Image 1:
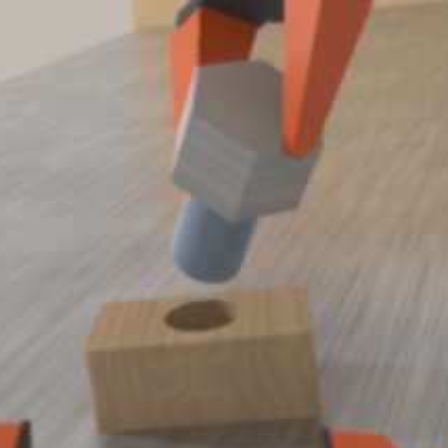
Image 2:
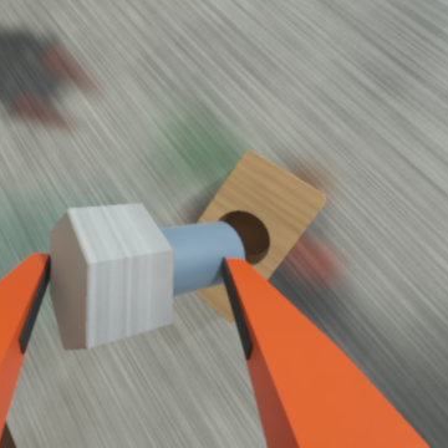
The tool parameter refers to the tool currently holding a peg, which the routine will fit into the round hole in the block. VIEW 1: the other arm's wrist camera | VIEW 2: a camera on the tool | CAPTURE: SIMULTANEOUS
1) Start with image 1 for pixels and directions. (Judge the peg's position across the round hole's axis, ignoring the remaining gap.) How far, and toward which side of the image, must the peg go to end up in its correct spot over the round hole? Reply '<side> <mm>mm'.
left 3.5mm
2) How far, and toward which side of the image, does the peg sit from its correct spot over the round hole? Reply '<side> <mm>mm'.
right 3.5mm
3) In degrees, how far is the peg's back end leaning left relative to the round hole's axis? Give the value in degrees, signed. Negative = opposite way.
-18
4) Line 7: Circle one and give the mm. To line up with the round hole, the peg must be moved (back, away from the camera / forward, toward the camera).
Back, away from the camera, 2.4 mm
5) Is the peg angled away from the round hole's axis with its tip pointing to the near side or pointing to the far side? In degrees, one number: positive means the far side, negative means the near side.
+30
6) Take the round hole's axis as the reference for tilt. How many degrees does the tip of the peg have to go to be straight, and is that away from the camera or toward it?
30°, toward the camera
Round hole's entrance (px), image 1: [202, 315]
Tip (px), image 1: [206, 254]
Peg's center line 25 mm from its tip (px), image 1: [227, 194]
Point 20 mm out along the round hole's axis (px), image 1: [194, 250]
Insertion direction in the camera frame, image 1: [0.13, 0.97, 0.18]
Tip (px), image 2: [221, 251]
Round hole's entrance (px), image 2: [240, 238]
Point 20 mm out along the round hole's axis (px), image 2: [232, 247]
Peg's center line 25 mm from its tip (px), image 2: [164, 261]
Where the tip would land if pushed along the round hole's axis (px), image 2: [230, 242]
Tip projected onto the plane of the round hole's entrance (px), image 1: [214, 317]
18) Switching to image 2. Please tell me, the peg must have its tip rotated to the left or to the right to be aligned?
To the left.
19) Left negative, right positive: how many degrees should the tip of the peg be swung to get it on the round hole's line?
-35°
